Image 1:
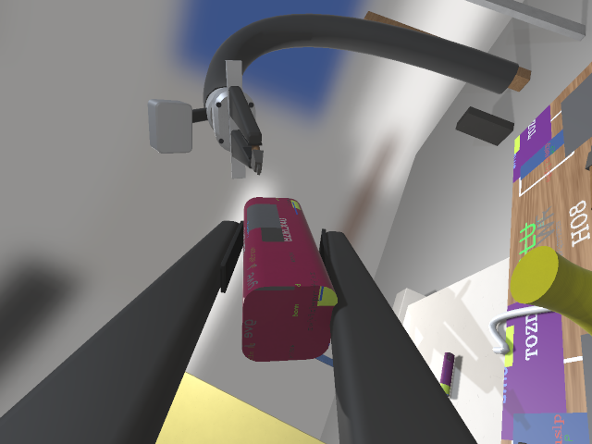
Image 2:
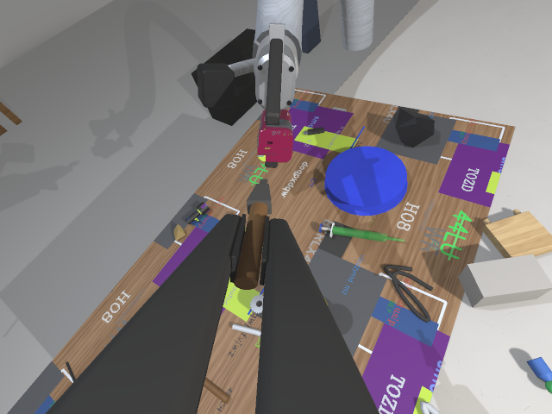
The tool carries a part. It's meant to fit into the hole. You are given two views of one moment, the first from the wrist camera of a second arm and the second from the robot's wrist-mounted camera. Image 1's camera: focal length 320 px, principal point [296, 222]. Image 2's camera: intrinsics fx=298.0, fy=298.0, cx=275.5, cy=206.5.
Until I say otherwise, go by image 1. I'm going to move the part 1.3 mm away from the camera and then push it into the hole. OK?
Not yet. Roll the part 3.8° clockwise, as seen from its tail end. Then make that move, and slide it straight in.
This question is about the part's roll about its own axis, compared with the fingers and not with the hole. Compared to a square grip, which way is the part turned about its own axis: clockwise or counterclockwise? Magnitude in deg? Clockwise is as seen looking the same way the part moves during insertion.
Unclear from this view: somewhere between 13.0° clockwise and 15.0° counterclockwise. A closer look or another angle would help.
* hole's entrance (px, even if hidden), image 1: [266, 216]
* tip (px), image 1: [259, 171]
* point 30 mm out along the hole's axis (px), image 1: [262, 190]
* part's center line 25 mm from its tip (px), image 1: [257, 159]
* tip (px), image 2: [264, 180]
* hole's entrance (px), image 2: [269, 143]
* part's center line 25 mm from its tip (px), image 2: [259, 205]
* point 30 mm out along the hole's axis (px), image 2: [268, 160]
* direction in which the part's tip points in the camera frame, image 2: [0.04, -0.52, 0.85]
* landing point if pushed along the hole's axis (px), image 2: [268, 142]
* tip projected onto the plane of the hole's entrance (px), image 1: [264, 213]
